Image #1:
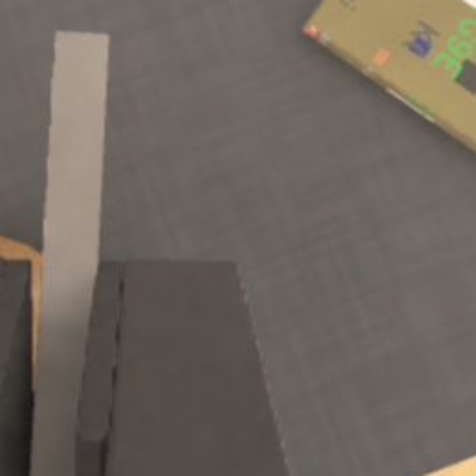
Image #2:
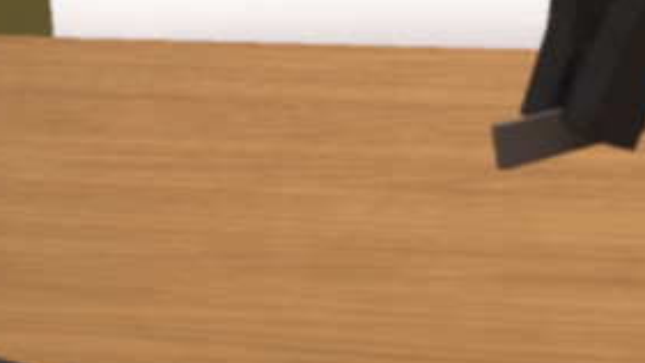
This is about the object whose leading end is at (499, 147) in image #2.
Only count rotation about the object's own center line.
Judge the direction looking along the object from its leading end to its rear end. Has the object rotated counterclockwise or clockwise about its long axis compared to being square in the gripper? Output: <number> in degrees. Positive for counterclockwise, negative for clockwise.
+6
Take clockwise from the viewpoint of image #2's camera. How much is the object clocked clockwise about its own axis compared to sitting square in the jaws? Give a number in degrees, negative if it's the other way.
-6
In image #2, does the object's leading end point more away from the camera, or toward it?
Toward
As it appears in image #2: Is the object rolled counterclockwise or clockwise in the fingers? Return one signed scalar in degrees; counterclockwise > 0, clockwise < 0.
+6
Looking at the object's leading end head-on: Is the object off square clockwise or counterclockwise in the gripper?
Counterclockwise
